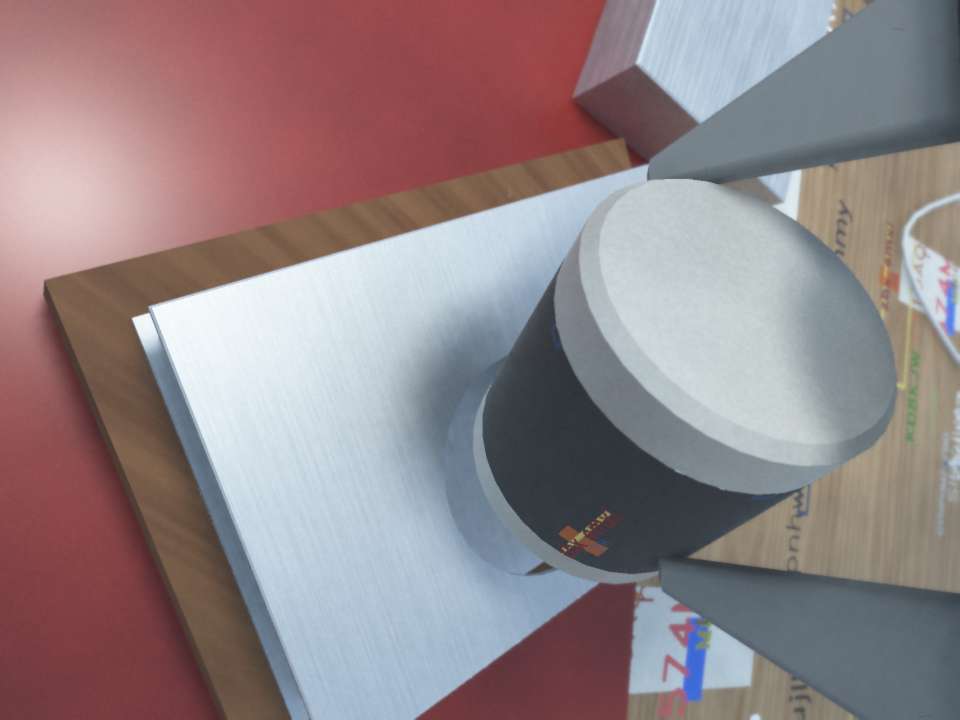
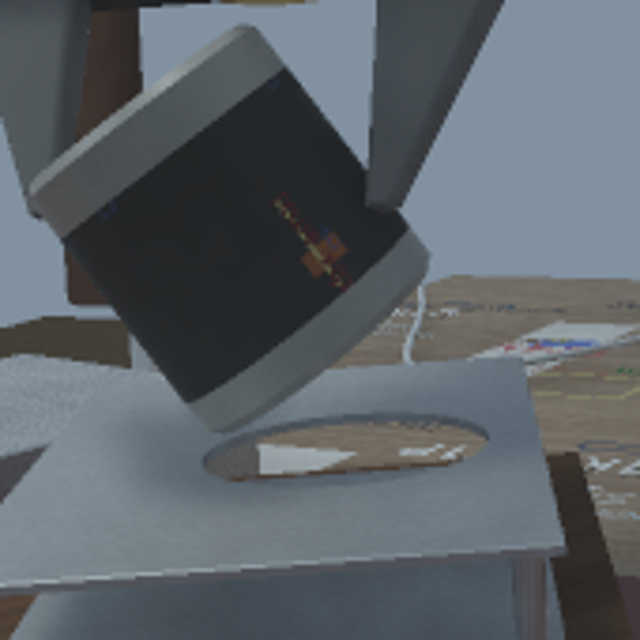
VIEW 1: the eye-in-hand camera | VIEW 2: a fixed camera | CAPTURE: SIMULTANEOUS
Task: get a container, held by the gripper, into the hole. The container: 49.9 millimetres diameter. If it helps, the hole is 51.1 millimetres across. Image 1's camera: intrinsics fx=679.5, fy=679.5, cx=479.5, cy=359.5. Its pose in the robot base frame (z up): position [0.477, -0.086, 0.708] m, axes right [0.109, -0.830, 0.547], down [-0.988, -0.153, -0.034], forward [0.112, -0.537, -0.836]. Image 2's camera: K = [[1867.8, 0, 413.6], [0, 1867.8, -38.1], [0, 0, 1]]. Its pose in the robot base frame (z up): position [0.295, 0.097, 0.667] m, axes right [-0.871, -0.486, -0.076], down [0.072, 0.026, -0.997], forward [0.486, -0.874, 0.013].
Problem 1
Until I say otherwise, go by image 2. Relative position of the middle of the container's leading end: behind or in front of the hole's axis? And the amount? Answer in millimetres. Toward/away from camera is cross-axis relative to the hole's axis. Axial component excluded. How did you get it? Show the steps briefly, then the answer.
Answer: Image 2: leading end at (325, 348), hole at (345, 447)
Image 1: leading end at (588, 462), hole at (541, 460)
Let g be the gap along the axis, d the offset away from image 2's camera, and s the offset to the right in image 2
s ≈ -2.3 mm
In image 2 it looks 17.1 mm out along the axis: 0.97 g + 0.24 d = 17.1
In image 1 it looks -1.1 mm across the axis (down is positive): -0.57 d + 0.82 s = -1.1
Solving: g = 18.0 mm, d = -1.4 mm
So: In front, 1.4 mm
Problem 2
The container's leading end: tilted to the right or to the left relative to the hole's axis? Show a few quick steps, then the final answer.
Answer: Leading end at (325, 348)
50 mm back along its center line: (153, 124)
If it were straight, that would be at (304, 66)
The difference has a component of 155.4 px to the left
At about 5.67 px/mm, that's 155.4 / 5.67 = 27.4 mm
Its tail end leans asin(27.4 / 50) = 33° that way, so its leading end points to the right
So: Right
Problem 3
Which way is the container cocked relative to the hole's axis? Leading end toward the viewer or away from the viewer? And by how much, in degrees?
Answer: Toward, 2 degrees
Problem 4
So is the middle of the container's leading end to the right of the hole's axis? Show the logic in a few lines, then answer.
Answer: Leading end at (325, 348), hole at (345, 447)
Gap along the axis ≈ 17.9 mm
Pushed straight in, it lands at (333, 450)
Its miss has a component of 12.8 px to the left
Scale that way ≈ 5.66 px/mm
Offset = 12.8 / 5.66 = 2.3 mm
So: No
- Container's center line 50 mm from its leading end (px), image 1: (730, 315)
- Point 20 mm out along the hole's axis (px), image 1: (602, 469)
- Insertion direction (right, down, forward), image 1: [-0.55, 0.03, 0.84]
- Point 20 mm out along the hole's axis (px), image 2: (337, 334)
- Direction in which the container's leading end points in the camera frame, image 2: [0.61, 0.79, -0.01]
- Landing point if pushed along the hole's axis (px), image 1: (533, 454)
